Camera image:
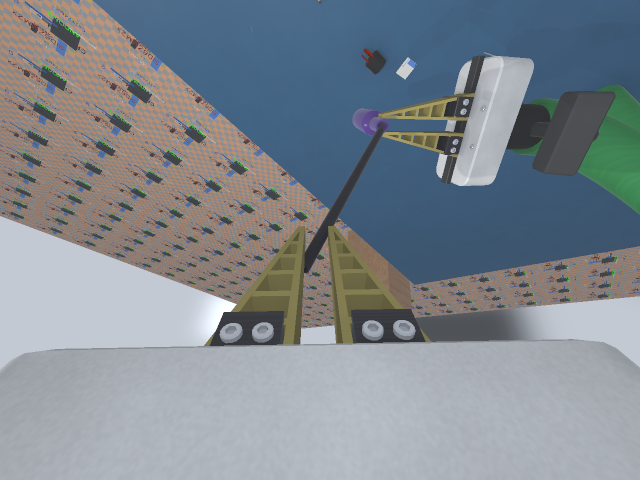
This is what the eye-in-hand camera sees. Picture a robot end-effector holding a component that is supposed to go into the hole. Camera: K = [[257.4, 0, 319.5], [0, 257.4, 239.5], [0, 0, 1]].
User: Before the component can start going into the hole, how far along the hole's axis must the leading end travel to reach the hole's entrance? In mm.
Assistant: Can't tell exactly when looking along the axis: roughly 0 to 13 mm. A side view would settle it.
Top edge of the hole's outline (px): (382, 121)
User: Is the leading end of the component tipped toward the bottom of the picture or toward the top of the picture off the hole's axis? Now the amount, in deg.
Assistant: Up, 18 degrees
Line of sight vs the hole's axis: 14 degrees
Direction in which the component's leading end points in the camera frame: [0.38, -0.69, 0.62]
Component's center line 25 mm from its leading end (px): (373, 144)
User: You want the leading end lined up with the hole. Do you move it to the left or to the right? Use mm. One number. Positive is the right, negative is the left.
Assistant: 3.3
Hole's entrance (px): (382, 126)
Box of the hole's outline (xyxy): [377, 121, 387, 131]
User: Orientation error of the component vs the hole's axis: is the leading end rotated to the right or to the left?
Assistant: Right
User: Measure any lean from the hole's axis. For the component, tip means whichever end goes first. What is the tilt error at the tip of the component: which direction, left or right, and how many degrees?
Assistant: Right, 24°
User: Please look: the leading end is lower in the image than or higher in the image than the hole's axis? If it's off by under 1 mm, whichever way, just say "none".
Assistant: Lower
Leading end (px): (380, 131)
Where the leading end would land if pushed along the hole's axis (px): (378, 130)
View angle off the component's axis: 26 degrees
